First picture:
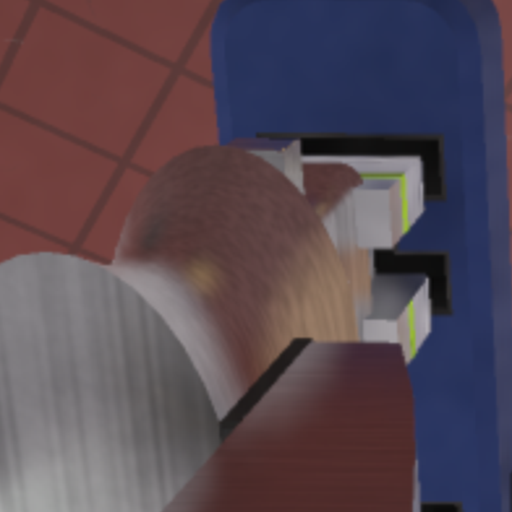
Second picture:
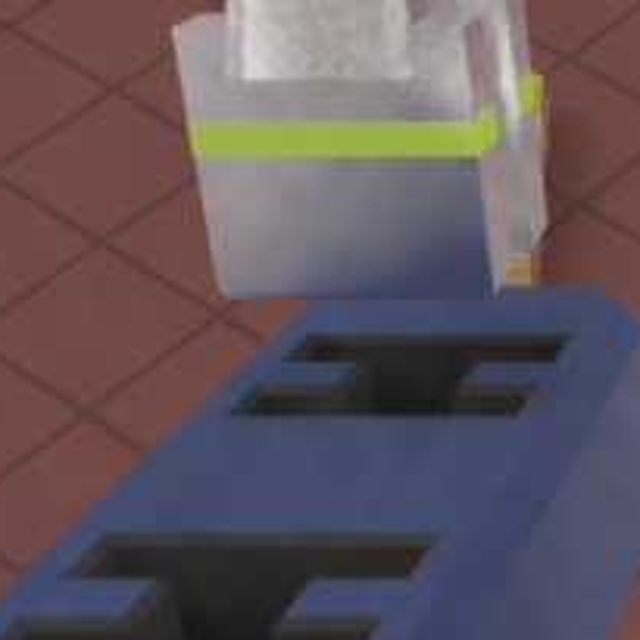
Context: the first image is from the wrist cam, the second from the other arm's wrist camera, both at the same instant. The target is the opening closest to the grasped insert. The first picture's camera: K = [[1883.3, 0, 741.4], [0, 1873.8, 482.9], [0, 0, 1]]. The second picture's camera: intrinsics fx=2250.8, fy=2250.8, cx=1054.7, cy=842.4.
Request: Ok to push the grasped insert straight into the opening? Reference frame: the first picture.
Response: Yes. It's lined up and straight, so guide it straight in.
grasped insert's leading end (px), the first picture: (340, 241)
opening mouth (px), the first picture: (355, 225)
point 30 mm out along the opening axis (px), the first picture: (291, 291)
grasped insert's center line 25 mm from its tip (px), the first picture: (283, 299)
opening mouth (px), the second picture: (408, 372)
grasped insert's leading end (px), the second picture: (393, 266)
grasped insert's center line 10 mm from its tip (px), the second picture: (373, 129)
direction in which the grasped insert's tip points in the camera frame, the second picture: [0.00, 0.88, 0.48]
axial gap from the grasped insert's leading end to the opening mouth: 8.1 mm
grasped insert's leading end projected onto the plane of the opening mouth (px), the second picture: (408, 372)
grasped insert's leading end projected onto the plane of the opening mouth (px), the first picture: (355, 225)
